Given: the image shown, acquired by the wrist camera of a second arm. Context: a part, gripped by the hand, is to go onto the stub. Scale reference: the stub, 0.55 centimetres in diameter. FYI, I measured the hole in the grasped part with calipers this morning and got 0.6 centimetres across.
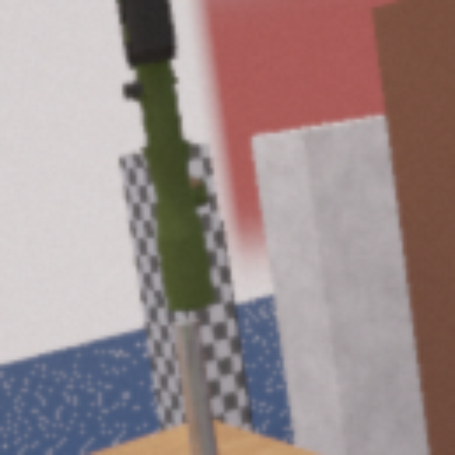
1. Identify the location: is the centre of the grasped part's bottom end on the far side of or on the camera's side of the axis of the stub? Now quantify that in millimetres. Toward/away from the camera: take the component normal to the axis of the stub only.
Can't tell exactly from this view: probably between 9.0 mm to the camera's side and 7.0 mm to the far side. A closer look or another angle would help.
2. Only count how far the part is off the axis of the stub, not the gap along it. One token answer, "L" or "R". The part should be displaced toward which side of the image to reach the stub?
L
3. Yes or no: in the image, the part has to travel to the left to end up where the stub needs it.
Yes
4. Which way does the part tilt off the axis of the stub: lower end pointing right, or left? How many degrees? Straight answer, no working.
Right, 0.6°
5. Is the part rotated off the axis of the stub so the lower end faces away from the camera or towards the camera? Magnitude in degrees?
Towards, 0.7°
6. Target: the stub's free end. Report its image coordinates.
[185, 321]
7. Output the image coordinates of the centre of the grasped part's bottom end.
[191, 307]
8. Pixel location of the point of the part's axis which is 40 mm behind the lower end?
[160, 111]
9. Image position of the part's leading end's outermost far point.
[191, 303]
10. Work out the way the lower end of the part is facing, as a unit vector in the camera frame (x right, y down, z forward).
[0.16, 0.98, 0.08]
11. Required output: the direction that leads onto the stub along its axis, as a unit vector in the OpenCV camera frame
[0.15, 0.98, 0.09]
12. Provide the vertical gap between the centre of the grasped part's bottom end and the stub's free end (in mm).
2.3 mm
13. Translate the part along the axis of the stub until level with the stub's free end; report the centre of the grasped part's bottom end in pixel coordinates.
[193, 318]
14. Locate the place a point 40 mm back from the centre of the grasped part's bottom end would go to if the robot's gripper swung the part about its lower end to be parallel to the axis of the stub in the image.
[162, 111]
